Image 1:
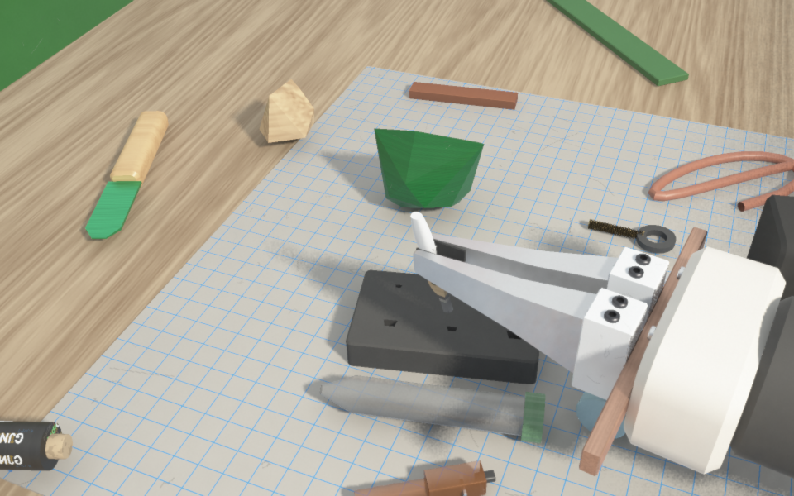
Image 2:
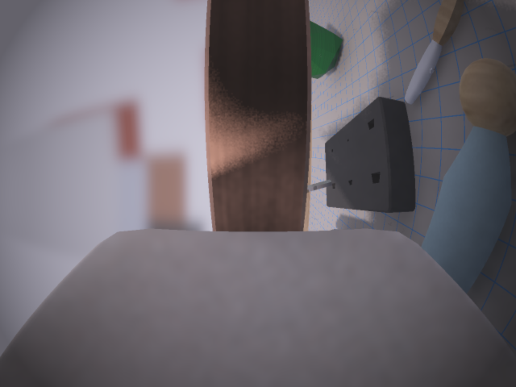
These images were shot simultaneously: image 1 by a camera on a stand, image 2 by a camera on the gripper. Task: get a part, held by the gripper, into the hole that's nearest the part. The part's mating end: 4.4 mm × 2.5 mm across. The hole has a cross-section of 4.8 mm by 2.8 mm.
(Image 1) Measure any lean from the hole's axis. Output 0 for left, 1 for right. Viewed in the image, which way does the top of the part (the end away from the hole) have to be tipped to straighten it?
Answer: 1

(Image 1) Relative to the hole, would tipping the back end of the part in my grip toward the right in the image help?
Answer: Yes

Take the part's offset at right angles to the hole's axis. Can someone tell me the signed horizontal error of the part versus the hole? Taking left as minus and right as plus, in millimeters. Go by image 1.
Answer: -2.0 mm

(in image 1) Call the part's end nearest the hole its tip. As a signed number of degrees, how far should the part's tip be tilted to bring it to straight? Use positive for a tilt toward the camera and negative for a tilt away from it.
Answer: +14°
